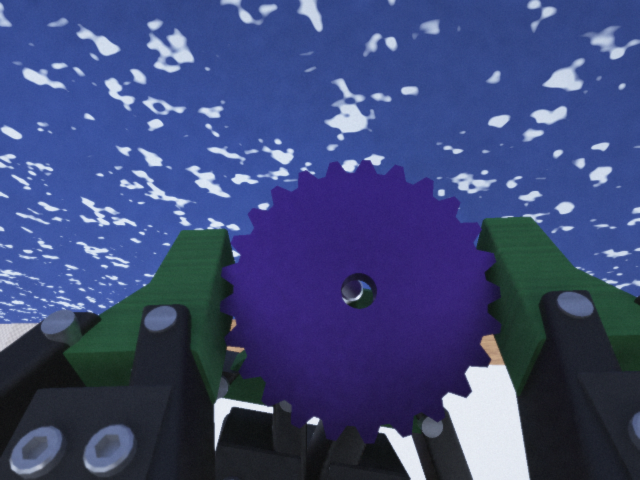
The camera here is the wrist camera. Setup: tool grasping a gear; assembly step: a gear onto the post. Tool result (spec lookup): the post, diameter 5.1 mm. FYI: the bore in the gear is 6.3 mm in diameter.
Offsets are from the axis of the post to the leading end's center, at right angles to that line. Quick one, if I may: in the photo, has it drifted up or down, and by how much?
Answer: Down, 2.1 mm
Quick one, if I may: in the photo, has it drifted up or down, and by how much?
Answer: Down, 2.1 mm
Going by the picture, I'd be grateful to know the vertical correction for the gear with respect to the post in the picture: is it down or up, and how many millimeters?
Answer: Up, 2.1 mm
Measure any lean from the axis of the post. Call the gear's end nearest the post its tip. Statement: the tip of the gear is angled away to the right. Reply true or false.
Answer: true
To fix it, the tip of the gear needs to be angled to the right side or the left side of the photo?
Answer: It needs to be angled to the left side.
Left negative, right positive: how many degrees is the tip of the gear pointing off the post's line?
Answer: 9°
